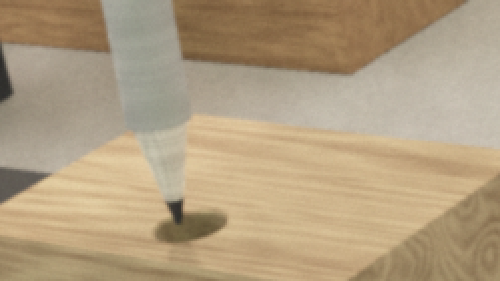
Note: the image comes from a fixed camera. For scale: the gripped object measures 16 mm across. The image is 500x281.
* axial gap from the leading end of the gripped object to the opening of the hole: 0.2 mm
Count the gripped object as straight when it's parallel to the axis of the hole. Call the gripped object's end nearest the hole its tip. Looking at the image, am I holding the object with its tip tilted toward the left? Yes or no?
Yes
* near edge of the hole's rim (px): [194, 239]
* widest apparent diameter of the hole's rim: 74 px
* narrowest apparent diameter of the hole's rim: 28 px
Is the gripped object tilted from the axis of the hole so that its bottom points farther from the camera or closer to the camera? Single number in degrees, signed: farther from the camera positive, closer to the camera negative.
-2
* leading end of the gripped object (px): [179, 223]
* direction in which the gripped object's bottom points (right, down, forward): [0.12, 0.88, 0.45]
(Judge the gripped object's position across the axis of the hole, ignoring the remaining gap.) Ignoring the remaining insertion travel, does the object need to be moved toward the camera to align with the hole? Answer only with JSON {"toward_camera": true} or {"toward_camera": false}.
{"toward_camera": true}
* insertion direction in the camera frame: [0.16, 0.86, 0.49]
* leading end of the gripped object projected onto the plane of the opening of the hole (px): [179, 224]
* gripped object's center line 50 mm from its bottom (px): [140, 21]
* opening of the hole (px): [190, 225]
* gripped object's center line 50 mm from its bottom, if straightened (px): [131, 25]
